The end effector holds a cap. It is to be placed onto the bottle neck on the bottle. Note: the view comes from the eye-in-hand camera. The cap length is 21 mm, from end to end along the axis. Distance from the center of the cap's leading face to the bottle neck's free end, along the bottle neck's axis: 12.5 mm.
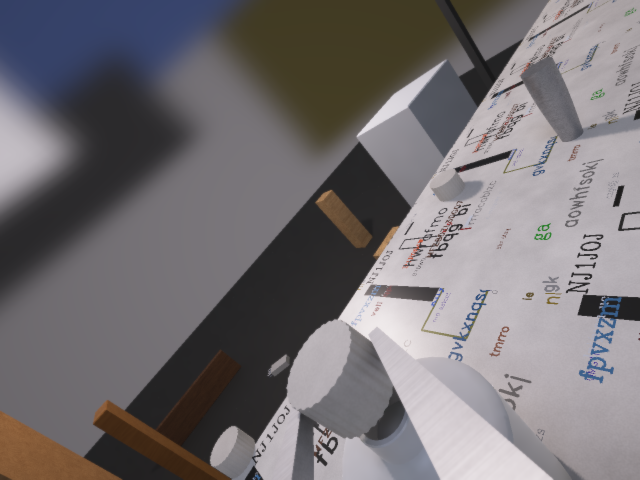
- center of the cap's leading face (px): (359, 389)
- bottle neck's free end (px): (381, 410)

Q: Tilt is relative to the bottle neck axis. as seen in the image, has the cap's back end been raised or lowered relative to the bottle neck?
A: it's been lowered.
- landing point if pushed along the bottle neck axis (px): (380, 408)
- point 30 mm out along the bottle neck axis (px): (329, 364)
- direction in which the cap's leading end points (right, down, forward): [0.73, 0.62, 0.30]

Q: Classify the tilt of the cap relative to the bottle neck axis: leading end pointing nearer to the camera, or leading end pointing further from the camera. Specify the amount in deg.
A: nearer, 2°

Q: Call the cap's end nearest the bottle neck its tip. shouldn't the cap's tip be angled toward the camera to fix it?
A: no
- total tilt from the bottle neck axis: 7°
